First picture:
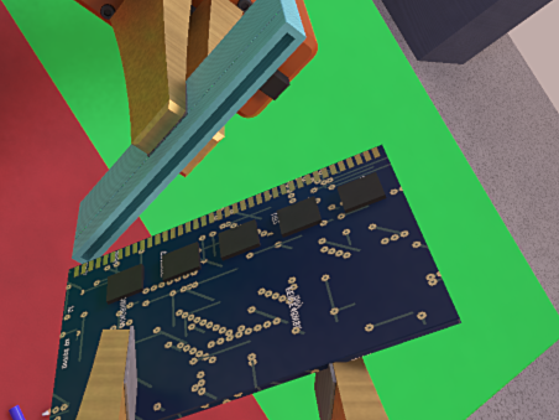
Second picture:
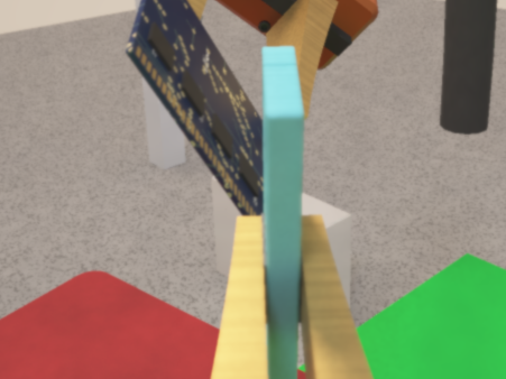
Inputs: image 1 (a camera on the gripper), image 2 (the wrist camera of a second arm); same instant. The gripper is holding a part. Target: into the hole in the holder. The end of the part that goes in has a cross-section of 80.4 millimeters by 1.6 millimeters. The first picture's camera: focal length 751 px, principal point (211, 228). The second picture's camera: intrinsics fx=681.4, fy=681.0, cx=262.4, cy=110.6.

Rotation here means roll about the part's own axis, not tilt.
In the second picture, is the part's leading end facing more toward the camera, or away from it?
toward
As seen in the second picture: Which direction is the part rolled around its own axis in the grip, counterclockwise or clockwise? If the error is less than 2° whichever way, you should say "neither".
clockwise
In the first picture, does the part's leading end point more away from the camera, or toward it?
away
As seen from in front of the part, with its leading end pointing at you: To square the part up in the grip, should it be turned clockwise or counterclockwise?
counterclockwise
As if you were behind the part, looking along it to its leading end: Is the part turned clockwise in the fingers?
no
